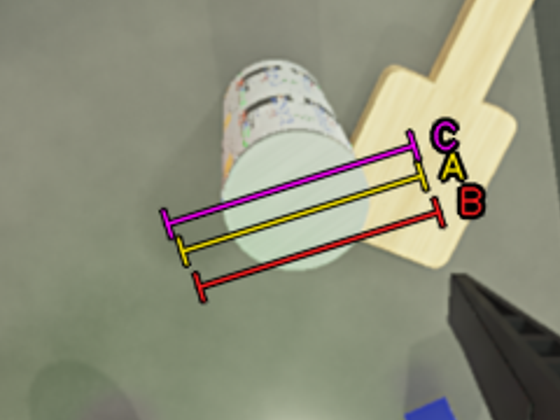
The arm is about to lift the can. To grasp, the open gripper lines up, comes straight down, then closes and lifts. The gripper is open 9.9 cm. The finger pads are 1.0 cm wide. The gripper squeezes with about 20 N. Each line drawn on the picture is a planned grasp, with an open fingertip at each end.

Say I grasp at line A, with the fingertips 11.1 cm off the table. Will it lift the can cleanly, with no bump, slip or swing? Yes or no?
Yes
